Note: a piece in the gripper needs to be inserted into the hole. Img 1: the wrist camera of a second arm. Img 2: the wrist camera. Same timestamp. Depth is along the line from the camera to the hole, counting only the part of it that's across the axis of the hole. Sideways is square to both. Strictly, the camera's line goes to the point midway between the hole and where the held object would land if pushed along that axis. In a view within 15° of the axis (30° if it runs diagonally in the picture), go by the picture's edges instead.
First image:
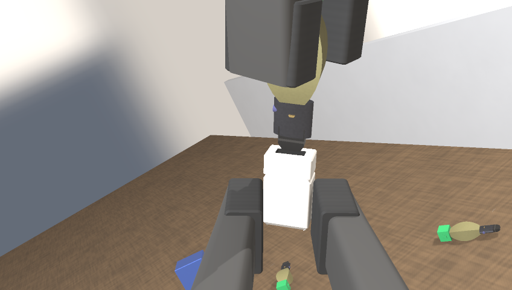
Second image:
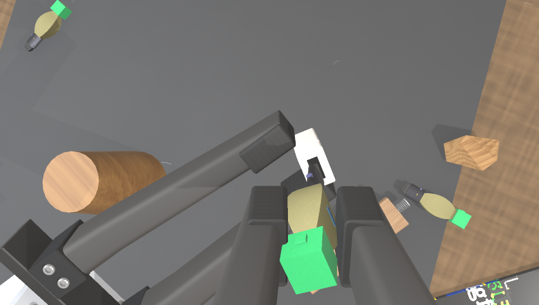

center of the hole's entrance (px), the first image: (290, 151)
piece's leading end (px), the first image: (291, 149)
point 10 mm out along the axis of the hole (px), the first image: (292, 120)
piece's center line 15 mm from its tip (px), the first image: (293, 104)
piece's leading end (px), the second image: (316, 170)
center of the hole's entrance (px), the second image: (316, 169)
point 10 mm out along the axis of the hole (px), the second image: (320, 180)
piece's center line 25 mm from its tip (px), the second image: (313, 209)
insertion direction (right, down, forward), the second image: [-0.04, -0.33, 0.94]
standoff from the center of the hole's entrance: 1.0 mm
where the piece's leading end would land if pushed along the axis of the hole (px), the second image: (316, 169)
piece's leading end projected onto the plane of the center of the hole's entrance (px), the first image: (291, 152)
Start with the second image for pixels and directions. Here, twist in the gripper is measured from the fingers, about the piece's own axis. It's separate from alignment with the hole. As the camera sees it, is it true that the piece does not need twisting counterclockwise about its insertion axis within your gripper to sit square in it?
Yes
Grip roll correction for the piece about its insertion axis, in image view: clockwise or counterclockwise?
clockwise
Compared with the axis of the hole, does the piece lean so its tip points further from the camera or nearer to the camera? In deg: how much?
nearer, 3°
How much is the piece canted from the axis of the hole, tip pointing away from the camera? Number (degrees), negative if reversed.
-3
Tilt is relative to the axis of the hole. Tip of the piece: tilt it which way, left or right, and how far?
12° to the left
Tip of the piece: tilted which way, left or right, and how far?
12° to the right
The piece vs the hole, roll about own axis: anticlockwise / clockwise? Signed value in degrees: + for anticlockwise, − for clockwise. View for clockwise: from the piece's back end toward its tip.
0
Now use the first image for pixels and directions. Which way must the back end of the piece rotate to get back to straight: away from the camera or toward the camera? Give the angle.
Away from the camera, 12°
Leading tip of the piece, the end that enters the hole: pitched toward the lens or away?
Away
